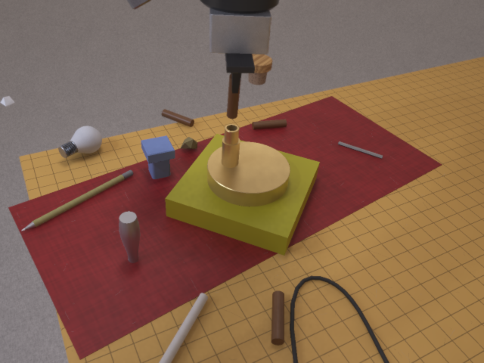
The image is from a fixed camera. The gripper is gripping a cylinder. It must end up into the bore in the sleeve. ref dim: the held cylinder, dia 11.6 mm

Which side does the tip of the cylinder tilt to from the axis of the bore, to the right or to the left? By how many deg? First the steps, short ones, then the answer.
Tip at (232, 115)
20 mm back along its center line: (233, 100)
If it were straight, that would be at (233, 98)
The difference has a component of 0.3 px to the right
At about 0.97 px/mm, that's 0.3 / 0.97 = 0.3 mm
Its back end leans asin(0.3 / 20) = 1° that way, so its tip points to the left
Final answer: Left, 1°

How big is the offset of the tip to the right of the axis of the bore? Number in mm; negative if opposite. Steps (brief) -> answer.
Tip at (232, 115), bore at (231, 127)
Gap along the axis ≈ 16.4 mm
Pushed straight in, it lands at (231, 128)
Its miss has a component of 0.7 px to the left
Scale that way ≈ 0.92 px/mm
Offset = 0.7 / 0.92 = 0.8 mm
Final answer: -0.8

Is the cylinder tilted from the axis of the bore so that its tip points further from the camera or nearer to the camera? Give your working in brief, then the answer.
If it were straight, the cylinder would be seen about 58° from end-on
It's seen about 49° from end-on
Its back end leans 58 - 49 = 9° nearer to the camera, so its tip points further from the camera
Final answer: Further

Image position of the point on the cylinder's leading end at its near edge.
(231, 118)

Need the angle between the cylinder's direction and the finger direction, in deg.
12°

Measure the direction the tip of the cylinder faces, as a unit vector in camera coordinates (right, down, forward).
[-0.08, 0.64, 0.76]
